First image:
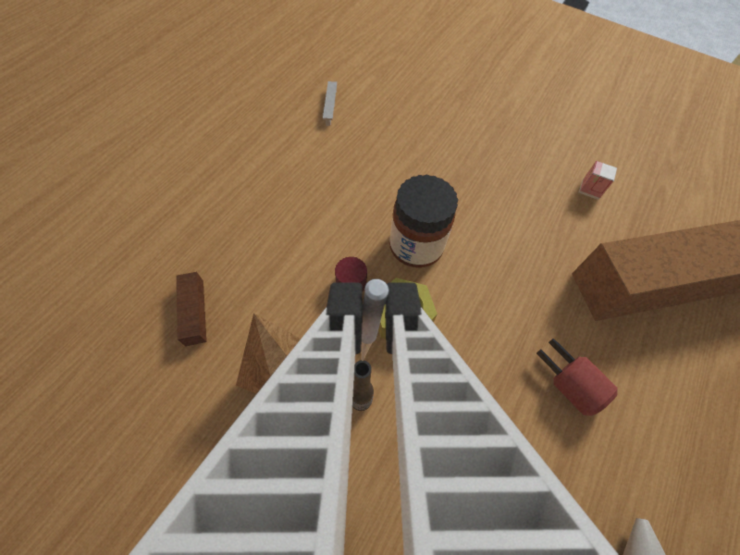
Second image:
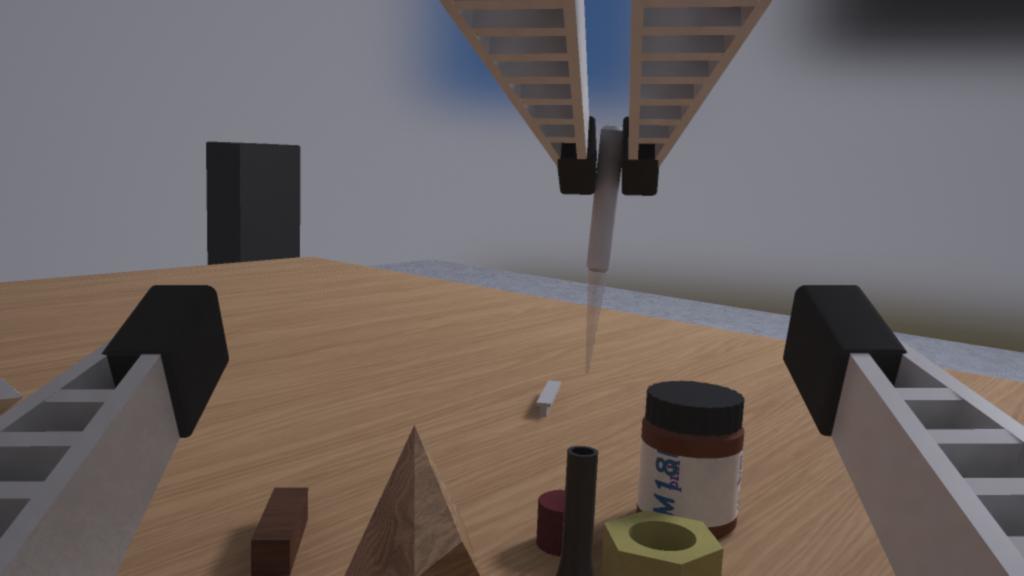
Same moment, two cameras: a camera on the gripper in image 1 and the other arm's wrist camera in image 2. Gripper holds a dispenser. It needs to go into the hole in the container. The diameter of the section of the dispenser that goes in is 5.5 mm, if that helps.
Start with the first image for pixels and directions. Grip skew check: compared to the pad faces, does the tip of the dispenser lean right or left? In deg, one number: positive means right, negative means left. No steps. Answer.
-5

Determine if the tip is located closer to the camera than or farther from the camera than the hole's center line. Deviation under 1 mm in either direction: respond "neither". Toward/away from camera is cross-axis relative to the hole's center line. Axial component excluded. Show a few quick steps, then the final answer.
The first image: tip at (362, 359), hole at (362, 369)
The second image: tip at (586, 373), hole at (582, 451)
Let g be the gap along the axis, d the offset away from the first image's camera, and s the offset to the right in the first image
s ≈ 0.0 mm
In the first image it looks 4.2 mm out along the axis: 0.27 g + 0.96 d = 4.2
In the second image it looks 22.2 mm out along the axis: 0.94 g + 0.34 d - 0.02 s = 22.2
Solving: g = 24.5 mm, d = -2.5 mm
Answer: closer

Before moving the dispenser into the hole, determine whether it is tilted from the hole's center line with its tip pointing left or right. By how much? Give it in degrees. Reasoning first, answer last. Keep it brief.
Tip at (362, 359)
50 mm back along its center line: (371, 315)
If it were straight, that would be at (363, 314)
The difference has a component of 7.6 px right
At about 3.03 px/mm, that's 7.6 / 3.03 = 2.5 mm
Its top leans asin(2.5 / 50) = 3° that way, so its tip points left
Answer: 3° left
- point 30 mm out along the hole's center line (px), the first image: (362, 349)
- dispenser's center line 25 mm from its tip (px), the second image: (595, 288)
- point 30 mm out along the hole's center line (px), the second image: (588, 352)
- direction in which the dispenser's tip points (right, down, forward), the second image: [-0.09, 0.98, 0.17]
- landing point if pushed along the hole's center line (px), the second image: (582, 454)
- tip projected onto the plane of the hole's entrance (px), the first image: (362, 374)

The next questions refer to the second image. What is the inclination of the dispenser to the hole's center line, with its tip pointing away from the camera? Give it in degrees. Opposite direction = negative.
1

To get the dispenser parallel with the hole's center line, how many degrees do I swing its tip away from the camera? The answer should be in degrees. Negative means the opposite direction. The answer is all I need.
-1
